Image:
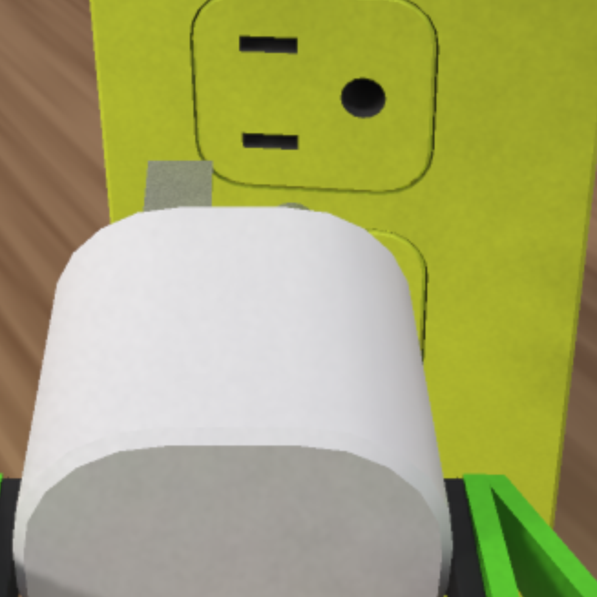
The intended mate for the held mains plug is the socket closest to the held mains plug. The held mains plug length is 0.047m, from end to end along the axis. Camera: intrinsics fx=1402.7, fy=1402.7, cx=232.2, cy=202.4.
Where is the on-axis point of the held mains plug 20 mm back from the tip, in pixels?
(232, 342)

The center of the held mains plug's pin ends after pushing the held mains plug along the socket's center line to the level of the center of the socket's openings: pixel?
(269, 95)

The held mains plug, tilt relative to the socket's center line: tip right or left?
Left

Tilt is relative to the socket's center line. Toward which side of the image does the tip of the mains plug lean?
Left

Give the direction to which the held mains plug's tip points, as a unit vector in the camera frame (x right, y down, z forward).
[0.00, -0.54, 0.84]

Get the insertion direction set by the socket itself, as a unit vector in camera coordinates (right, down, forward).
[0.16, -0.52, 0.84]

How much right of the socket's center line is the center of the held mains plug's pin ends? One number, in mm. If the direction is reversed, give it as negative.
-4.9

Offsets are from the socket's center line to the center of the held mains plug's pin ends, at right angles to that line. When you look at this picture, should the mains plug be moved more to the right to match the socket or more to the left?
right

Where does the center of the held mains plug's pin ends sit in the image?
(232, 219)

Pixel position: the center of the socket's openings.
(312, 95)

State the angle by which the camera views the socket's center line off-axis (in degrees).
28

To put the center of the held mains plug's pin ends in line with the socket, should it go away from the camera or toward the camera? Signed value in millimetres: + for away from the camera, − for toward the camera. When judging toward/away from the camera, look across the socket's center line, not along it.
-1.4

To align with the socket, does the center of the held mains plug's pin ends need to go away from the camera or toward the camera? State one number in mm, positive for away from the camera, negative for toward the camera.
-1.4
